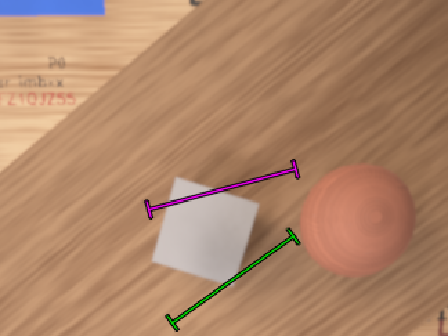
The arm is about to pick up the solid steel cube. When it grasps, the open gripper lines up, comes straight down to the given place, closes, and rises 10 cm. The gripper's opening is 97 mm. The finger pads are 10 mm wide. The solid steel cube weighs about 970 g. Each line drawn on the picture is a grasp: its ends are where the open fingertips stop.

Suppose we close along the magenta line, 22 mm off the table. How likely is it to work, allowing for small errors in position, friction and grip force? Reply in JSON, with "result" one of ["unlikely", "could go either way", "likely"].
{"result": "unlikely"}
